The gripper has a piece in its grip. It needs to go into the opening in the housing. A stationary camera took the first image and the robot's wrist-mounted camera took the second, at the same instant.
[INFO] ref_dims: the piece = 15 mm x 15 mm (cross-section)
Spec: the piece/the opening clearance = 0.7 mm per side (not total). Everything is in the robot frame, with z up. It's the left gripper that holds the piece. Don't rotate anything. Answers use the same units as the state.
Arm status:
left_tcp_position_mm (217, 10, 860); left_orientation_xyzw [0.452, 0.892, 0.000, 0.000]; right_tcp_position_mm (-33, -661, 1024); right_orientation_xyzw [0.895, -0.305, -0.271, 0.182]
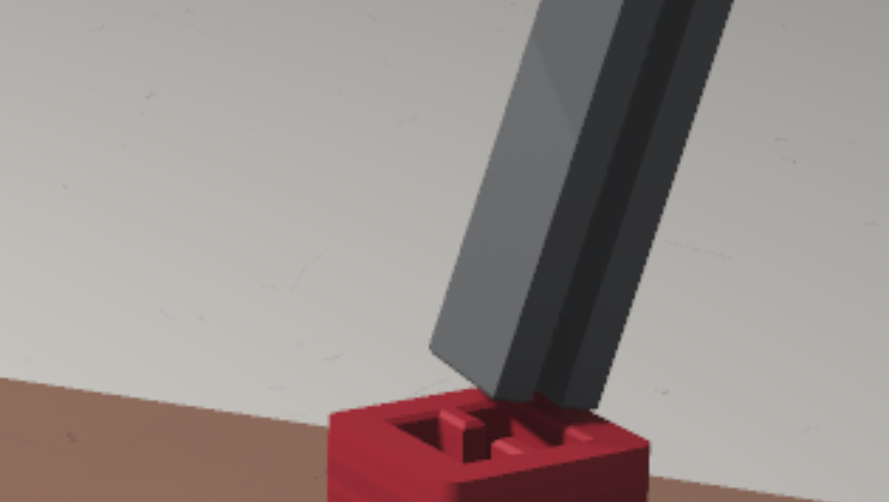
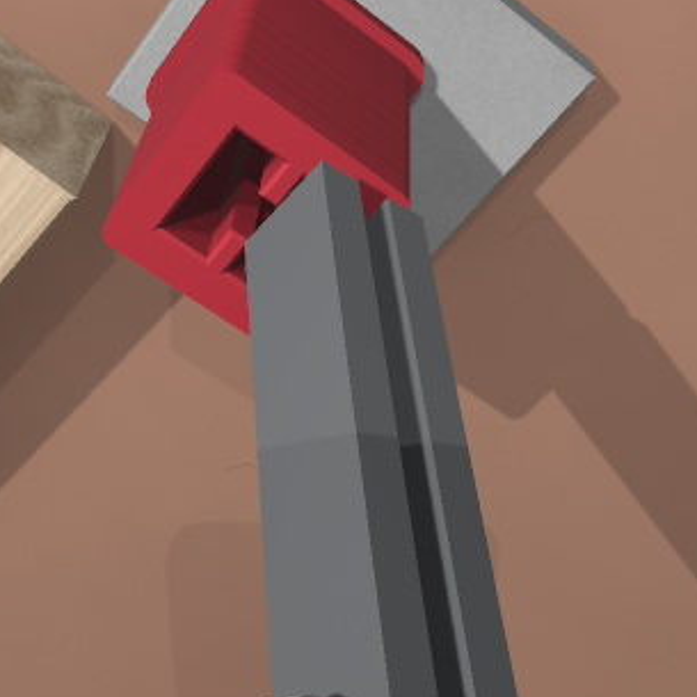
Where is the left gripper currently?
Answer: (217, 10, 860)
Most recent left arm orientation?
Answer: [0.452, 0.892, 0.000, 0.000]
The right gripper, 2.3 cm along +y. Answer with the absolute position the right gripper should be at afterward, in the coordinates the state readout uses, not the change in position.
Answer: (-33, -638, 1024)
